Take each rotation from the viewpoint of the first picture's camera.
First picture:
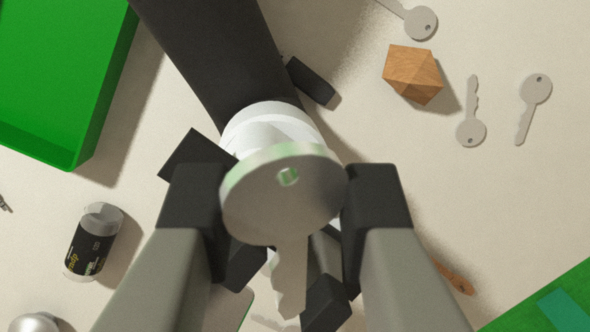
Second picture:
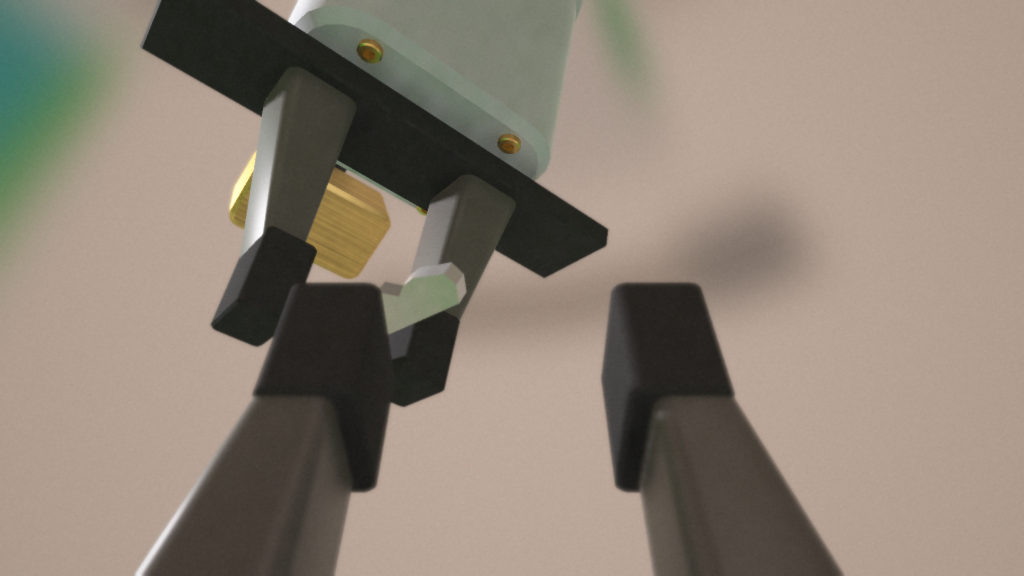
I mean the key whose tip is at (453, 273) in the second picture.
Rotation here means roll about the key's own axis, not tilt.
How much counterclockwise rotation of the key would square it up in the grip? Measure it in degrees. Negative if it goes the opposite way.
-17
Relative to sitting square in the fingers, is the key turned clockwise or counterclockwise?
counterclockwise
